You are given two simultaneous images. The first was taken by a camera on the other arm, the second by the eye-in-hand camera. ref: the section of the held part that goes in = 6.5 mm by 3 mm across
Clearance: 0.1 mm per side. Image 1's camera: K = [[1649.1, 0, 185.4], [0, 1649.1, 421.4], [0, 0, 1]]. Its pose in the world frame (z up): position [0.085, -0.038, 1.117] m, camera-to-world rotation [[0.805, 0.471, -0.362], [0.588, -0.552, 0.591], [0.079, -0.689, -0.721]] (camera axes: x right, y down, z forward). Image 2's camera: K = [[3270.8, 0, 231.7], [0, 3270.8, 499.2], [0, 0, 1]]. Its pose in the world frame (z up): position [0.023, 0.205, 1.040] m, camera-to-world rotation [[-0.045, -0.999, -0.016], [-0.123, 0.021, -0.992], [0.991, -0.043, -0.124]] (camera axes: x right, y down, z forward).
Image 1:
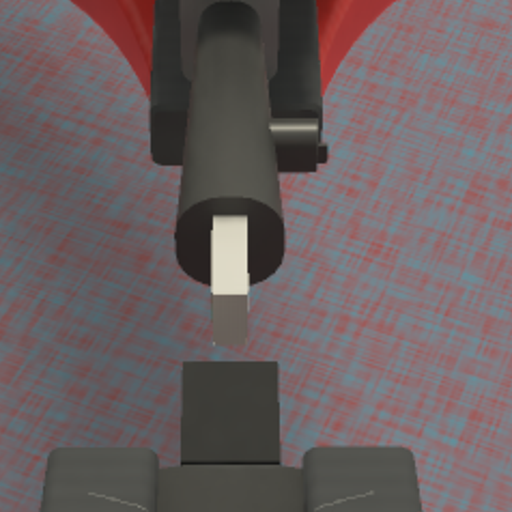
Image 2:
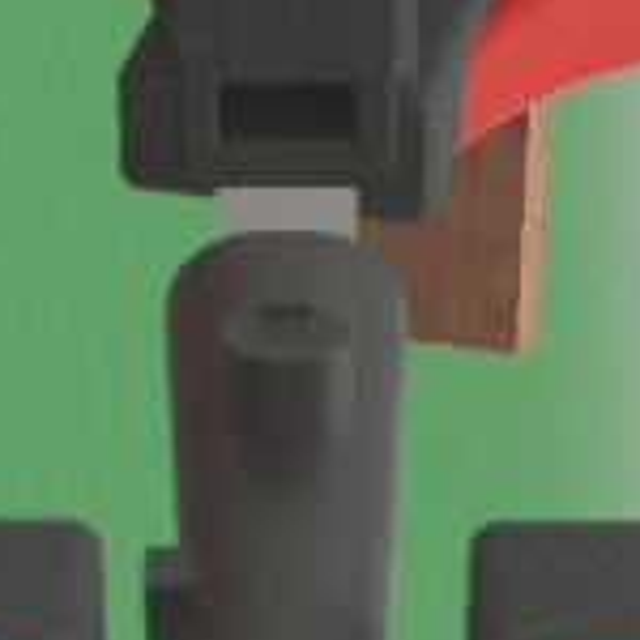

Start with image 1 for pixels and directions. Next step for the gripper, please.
It's lined up and straight, so guide it straight in.
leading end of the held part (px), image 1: [230, 320]
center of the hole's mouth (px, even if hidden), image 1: [230, 404]
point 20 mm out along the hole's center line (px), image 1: [229, 232]
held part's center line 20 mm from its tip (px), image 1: [229, 162]
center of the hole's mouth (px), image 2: [286, 114]
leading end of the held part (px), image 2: [286, 213]
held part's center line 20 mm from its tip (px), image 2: [285, 460]
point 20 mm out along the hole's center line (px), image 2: [285, 338]
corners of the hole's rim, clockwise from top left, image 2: [217, 85], [355, 85], [354, 143], [218, 143]
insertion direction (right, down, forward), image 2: [0.01, -0.59, 0.80]
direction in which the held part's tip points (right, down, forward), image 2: [0.01, -0.59, 0.80]
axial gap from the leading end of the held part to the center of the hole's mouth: 9.3 mm
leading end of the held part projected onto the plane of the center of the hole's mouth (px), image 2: [286, 114]
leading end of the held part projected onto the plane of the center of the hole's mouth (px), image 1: [230, 404]

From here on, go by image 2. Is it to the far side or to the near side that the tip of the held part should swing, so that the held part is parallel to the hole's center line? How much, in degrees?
0 degrees

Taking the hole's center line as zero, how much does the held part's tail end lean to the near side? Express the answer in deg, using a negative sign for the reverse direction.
0
